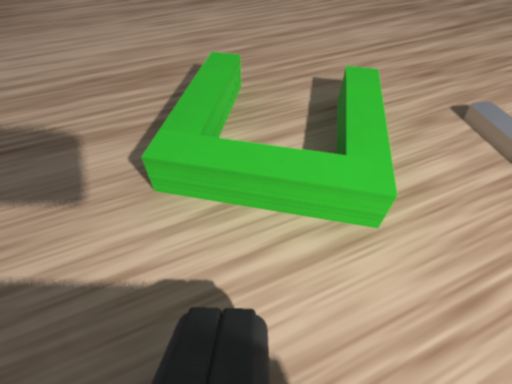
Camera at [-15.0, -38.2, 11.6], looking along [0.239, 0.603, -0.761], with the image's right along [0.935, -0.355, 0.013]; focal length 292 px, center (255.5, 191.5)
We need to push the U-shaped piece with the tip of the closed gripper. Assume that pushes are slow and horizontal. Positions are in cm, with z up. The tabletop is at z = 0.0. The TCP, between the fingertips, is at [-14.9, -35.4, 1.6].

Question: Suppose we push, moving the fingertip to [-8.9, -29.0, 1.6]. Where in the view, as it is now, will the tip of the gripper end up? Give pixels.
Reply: [303, 159]

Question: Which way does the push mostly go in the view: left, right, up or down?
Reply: up

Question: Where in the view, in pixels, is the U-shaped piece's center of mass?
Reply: [276, 134]

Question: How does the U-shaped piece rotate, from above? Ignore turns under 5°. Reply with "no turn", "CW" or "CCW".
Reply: CCW

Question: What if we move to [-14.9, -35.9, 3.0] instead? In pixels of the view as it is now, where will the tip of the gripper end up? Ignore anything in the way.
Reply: [224, 336]

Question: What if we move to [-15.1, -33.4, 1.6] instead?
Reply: [200, 280]
